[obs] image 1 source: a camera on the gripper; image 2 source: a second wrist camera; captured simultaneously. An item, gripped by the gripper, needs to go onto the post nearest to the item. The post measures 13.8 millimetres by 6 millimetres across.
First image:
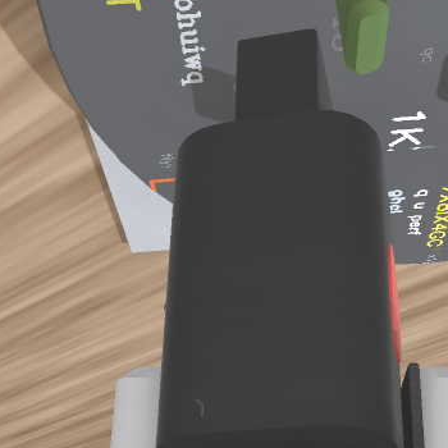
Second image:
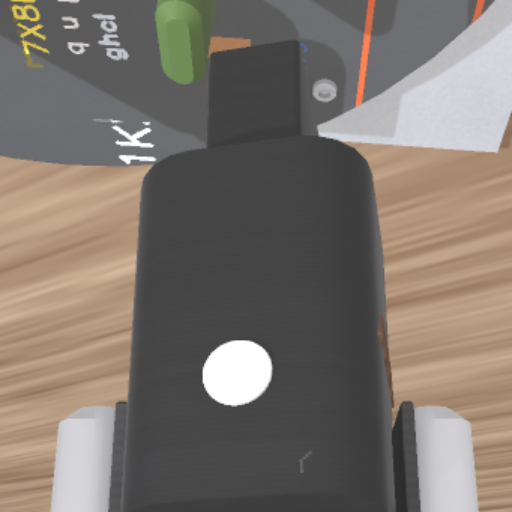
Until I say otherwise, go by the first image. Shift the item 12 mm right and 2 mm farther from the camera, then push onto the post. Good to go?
No. Tilt the item's back end 5° right, pivoting on its leading end. Roll it 11° clockwise, as seen from its back end. Then make that move, and slide it straight on.
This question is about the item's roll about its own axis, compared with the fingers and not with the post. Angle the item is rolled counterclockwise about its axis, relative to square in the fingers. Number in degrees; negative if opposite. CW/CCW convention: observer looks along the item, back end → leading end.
11
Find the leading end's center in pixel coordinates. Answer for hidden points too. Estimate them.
(289, 85)
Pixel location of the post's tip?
(367, 46)
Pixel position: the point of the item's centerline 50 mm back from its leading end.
(288, 403)
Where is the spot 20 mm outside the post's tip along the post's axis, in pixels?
(385, 153)
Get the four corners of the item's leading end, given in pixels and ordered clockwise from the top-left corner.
(235, 39), (316, 25), (337, 125), (267, 134)
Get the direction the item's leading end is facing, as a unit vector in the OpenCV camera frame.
[0.00, -0.93, 0.38]
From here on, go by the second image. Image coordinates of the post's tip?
(179, 53)
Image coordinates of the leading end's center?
(268, 101)
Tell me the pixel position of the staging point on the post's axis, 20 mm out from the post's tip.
(159, 176)
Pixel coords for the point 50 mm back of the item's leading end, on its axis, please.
(268, 464)
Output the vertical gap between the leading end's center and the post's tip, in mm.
7 mm
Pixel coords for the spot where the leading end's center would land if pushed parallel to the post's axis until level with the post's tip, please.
(272, 61)
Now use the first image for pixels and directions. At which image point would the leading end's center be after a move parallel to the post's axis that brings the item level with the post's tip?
(285, 50)
